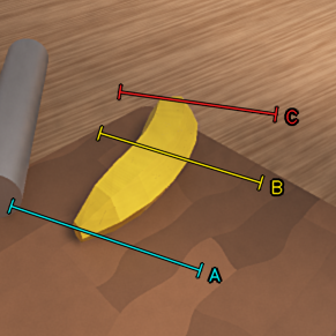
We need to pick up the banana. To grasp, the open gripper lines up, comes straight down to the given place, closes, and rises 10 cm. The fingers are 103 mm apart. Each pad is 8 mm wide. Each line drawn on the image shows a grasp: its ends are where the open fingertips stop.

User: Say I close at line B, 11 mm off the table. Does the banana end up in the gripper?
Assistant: Yes
